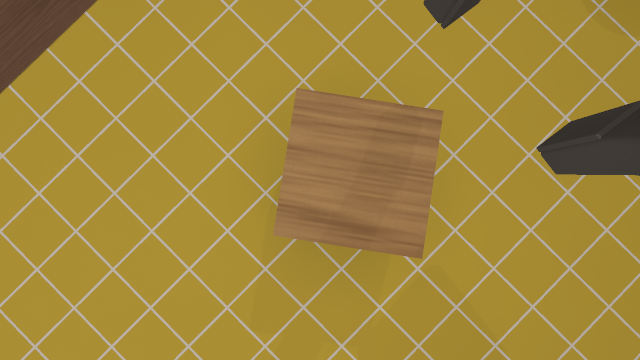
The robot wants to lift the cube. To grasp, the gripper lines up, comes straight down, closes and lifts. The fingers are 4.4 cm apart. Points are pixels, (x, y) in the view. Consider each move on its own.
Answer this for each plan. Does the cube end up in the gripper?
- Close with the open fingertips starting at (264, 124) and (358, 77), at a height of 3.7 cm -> No
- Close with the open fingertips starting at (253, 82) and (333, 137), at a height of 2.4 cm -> No
